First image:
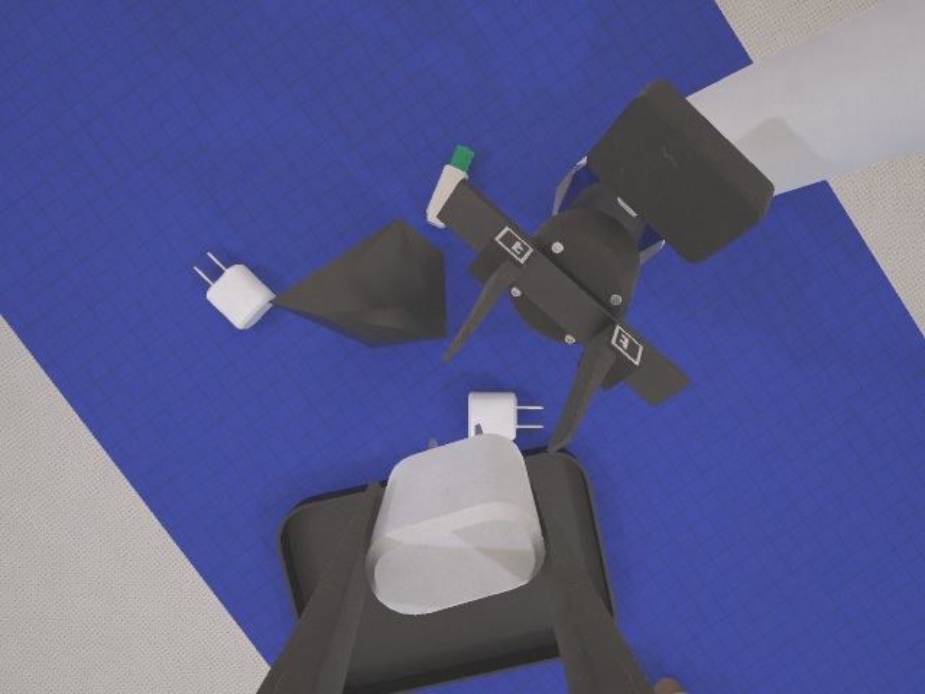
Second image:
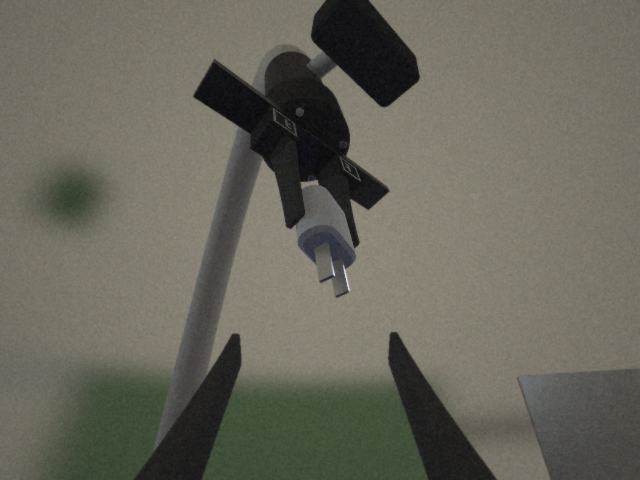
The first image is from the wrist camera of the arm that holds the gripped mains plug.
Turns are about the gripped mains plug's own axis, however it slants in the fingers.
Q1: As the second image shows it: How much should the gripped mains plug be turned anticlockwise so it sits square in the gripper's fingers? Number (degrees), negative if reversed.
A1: 19

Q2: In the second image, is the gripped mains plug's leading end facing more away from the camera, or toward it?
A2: Toward
